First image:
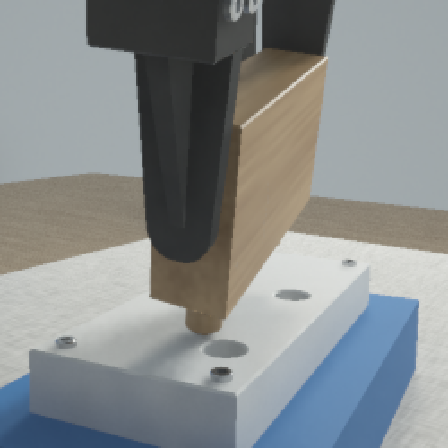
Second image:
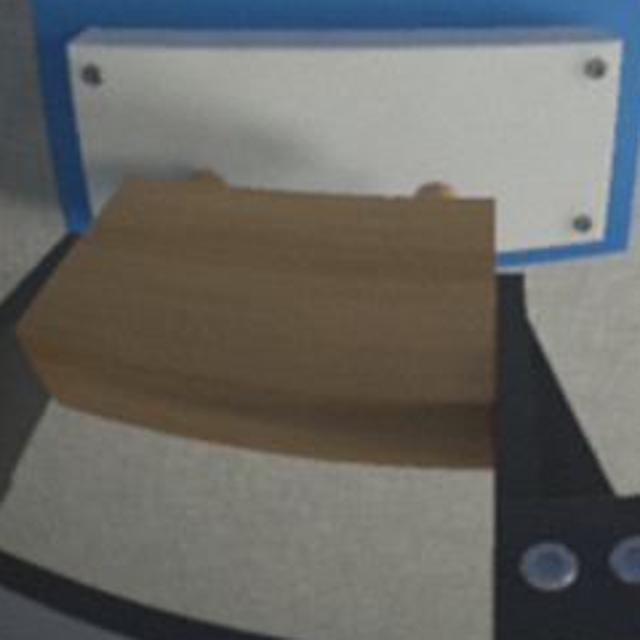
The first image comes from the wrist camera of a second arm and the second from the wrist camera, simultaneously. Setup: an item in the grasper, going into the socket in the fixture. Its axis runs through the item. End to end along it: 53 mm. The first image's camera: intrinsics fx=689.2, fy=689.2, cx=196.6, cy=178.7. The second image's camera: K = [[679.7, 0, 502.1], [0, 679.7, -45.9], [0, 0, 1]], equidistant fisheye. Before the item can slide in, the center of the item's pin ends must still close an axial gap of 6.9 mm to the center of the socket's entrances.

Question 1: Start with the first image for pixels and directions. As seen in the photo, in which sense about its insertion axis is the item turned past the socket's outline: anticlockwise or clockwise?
anticlockwise
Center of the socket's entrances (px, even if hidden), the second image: (287, 219)
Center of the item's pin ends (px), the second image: (318, 193)
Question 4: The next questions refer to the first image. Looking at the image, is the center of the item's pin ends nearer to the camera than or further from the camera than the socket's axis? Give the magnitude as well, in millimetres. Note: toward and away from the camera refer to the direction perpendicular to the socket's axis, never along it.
10.0 mm further
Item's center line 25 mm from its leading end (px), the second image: (285, 283)
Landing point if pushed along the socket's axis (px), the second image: (318, 177)
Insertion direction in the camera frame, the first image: [-0.01, 0.99, 0.12]
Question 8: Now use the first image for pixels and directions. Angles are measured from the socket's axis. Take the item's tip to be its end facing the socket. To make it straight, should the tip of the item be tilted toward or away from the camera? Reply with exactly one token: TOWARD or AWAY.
TOWARD
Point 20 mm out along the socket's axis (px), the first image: (264, 237)
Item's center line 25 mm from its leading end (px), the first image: (245, 190)
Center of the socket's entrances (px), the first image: (262, 318)
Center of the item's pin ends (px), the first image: (237, 278)
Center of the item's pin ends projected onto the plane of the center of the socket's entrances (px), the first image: (237, 305)
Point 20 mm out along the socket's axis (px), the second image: (283, 274)
